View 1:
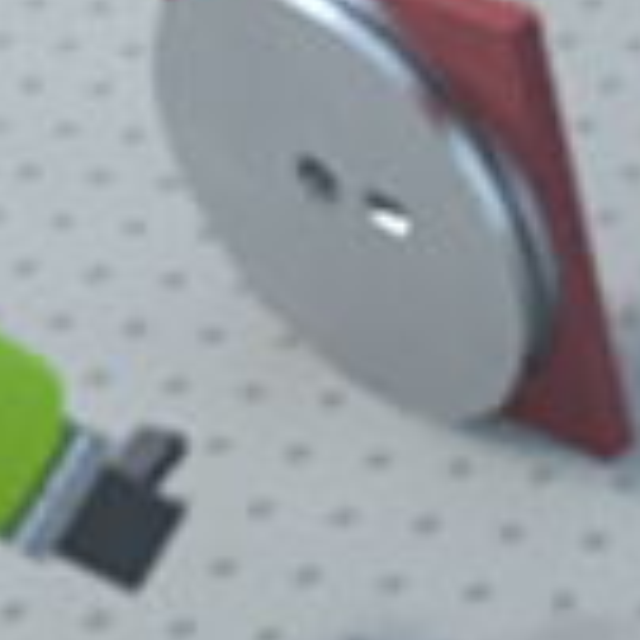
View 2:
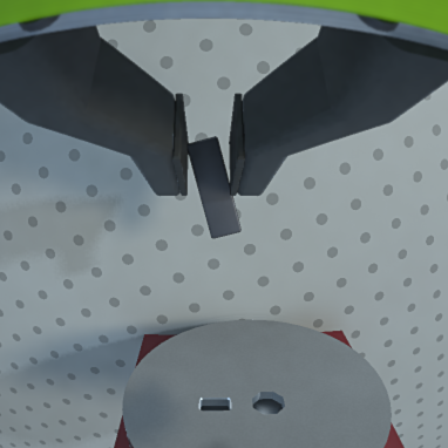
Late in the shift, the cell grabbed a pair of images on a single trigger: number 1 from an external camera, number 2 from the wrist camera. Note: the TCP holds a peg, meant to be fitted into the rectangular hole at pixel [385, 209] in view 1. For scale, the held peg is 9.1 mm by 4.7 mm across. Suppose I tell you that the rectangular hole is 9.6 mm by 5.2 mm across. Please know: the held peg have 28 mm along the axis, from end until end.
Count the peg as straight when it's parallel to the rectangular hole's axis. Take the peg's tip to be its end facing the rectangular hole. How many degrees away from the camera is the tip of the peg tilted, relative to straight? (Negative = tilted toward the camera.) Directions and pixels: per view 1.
10°

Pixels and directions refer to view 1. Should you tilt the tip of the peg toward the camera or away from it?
toward

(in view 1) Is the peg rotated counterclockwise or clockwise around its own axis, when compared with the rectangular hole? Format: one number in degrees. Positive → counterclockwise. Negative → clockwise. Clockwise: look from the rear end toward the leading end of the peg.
0

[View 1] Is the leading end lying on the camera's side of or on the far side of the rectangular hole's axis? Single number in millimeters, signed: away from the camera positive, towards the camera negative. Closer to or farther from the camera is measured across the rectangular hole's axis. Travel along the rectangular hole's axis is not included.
12.9

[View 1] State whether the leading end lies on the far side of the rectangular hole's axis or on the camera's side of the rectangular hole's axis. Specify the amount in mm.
Far side, 12.9 mm

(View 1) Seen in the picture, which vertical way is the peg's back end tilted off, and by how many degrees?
Down, 12°

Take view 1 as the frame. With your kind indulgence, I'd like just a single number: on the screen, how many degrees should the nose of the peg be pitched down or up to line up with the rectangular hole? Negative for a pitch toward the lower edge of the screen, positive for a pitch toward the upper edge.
-12°

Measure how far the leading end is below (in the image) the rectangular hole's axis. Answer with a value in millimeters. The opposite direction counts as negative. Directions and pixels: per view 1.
10.9

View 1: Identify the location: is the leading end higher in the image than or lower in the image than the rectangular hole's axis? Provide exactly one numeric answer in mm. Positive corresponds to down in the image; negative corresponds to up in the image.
10.9
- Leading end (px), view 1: [166, 436]
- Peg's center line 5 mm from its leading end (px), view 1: [150, 455]
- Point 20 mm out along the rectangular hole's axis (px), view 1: [300, 266]
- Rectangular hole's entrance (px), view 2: [215, 404]
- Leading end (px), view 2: [226, 233]
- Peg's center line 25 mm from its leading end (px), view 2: [204, 151]
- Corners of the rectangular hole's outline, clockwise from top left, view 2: [200, 398], [229, 398], [230, 409], [200, 409]
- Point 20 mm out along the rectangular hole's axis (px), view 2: [215, 358]
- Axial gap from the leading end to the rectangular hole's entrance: 52.9 mm
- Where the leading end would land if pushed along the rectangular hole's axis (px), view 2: [223, 371]
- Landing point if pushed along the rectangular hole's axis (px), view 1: [393, 278]

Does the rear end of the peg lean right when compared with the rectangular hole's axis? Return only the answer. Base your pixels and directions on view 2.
No

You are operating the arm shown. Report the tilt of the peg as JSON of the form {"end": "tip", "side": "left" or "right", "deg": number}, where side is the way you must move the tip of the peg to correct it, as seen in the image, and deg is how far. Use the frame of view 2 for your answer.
{"end": "tip", "side": "left", "deg": 15}
